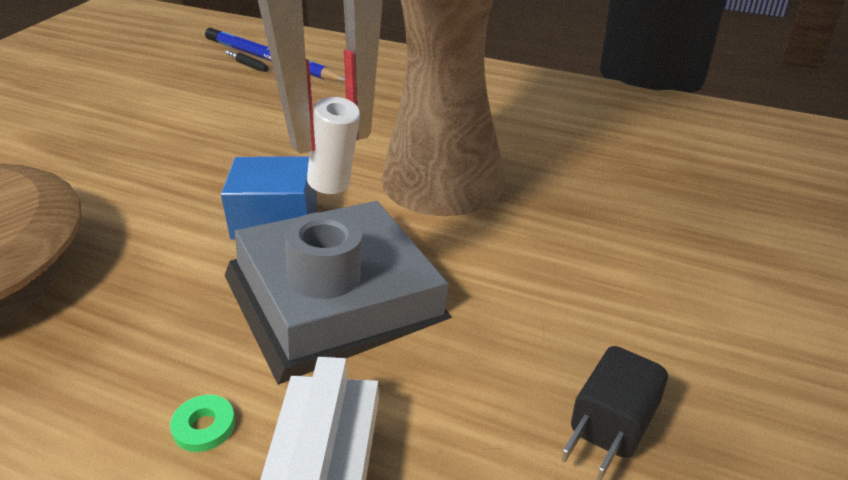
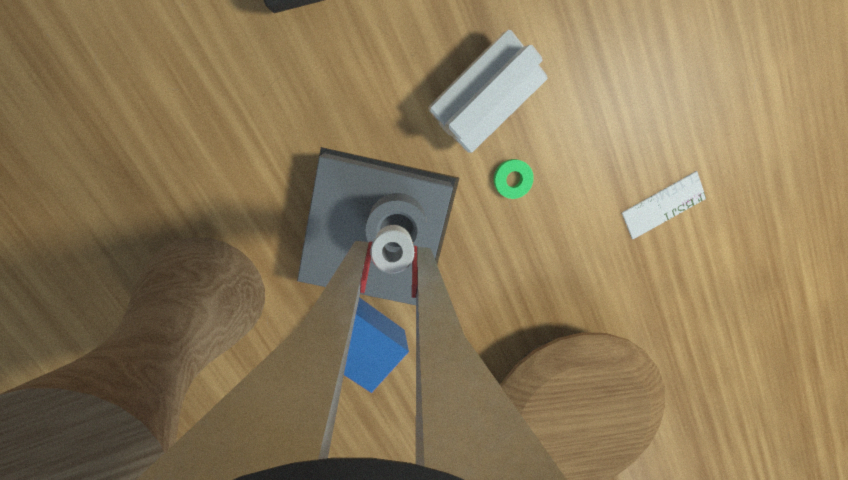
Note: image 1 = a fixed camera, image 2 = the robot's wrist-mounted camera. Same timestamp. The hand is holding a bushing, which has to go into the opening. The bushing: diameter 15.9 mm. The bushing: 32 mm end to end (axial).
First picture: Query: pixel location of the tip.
[328, 180]
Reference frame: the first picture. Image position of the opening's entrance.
[323, 233]
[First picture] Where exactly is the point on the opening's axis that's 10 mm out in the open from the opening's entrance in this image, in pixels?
[324, 212]
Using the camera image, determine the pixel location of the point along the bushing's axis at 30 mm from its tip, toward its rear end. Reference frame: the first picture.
[336, 113]
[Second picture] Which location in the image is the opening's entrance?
[397, 231]
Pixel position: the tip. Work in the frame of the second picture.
[393, 243]
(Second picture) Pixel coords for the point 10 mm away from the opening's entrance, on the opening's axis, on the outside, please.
[396, 236]
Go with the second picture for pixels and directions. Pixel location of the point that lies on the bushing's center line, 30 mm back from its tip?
[392, 251]
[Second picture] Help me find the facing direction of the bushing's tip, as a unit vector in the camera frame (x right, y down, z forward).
[-0.06, -0.09, 0.99]
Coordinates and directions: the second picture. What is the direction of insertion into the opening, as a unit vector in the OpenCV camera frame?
[-0.04, -0.27, 0.96]
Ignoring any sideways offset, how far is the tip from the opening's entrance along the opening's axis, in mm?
24 mm
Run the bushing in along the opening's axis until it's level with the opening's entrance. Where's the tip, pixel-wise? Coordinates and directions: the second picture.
[394, 229]
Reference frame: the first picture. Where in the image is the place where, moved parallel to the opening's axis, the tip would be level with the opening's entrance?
[328, 233]
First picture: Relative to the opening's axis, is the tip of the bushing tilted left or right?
Left
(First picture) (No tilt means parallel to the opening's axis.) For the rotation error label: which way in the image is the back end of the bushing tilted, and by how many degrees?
Right, 4.9°
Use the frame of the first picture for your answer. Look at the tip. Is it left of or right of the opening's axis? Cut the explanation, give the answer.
Right
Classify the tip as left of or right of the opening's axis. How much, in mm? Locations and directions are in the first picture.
Right, 2 mm
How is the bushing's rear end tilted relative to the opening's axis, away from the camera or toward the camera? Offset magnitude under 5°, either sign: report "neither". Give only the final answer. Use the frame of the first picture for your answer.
Toward
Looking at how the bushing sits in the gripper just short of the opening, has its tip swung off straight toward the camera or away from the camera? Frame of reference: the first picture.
Its tip has swung 9.0° away from the camera.
